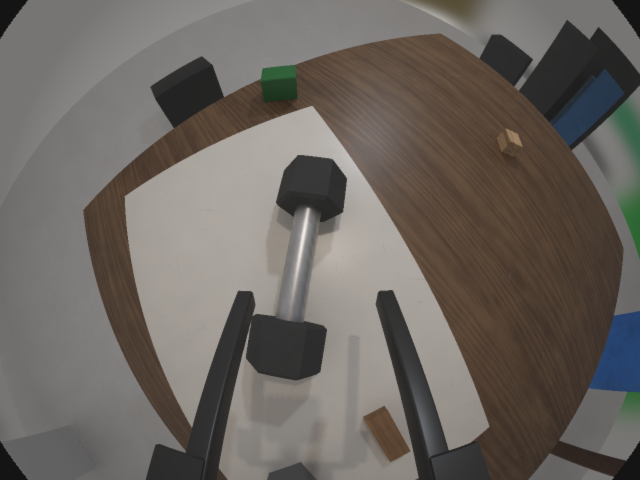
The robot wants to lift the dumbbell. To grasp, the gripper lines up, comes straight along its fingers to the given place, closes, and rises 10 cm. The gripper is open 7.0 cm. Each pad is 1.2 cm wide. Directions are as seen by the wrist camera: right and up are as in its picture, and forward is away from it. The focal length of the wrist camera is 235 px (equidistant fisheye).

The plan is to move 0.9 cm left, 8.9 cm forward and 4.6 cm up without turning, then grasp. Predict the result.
It swings in the fingers, since they grip too far from its center of mass.

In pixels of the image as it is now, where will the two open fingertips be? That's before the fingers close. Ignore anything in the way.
(270, 226) and (344, 226)

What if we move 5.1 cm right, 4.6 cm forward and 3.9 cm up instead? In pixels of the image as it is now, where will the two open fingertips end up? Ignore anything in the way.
(337, 231) and (423, 231)

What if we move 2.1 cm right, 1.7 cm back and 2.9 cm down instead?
(288, 357) and (415, 350)

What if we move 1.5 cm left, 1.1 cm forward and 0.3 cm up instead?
(236, 287) and (347, 288)

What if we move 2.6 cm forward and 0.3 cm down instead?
(265, 292) and (367, 292)
